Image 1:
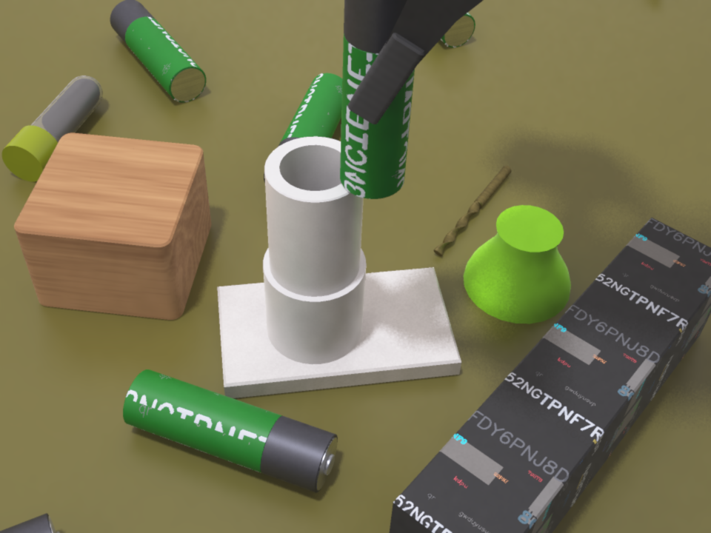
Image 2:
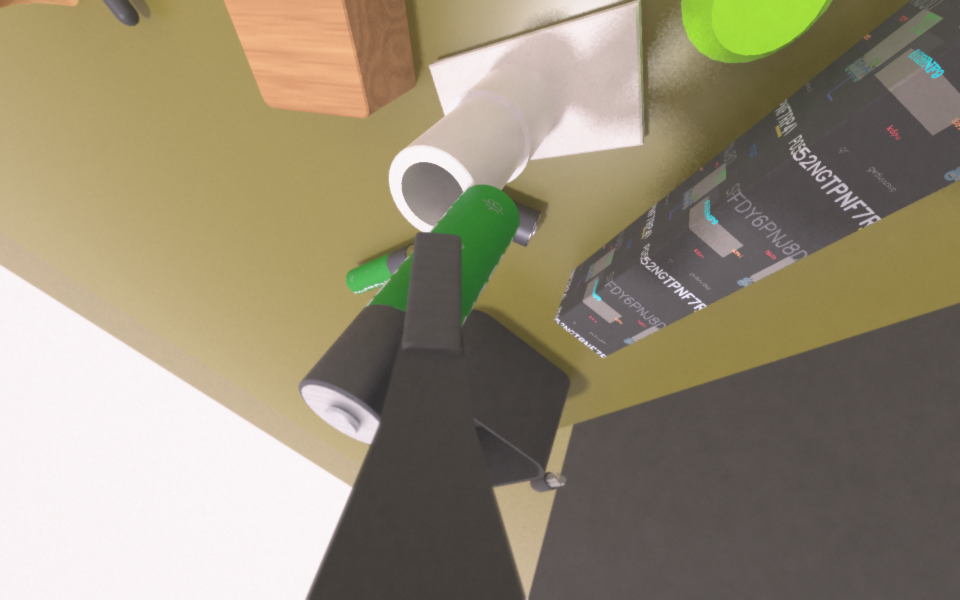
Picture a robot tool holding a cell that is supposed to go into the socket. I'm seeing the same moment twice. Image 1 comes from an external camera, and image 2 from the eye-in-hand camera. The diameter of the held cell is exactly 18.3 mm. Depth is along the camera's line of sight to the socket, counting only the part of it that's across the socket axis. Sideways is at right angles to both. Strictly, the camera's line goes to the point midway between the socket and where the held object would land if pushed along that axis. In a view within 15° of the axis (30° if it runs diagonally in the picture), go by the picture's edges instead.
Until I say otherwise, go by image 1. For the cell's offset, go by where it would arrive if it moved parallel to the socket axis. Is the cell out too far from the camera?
No
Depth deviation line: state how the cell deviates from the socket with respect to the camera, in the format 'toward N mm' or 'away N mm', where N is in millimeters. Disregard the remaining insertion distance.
toward 4.2 mm
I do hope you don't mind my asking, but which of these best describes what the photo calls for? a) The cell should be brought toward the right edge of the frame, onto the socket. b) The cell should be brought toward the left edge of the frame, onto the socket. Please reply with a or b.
b
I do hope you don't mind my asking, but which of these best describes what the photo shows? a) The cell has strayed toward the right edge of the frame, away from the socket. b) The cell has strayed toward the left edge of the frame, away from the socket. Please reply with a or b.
a
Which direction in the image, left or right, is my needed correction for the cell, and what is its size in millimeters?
Left, 16.4 mm
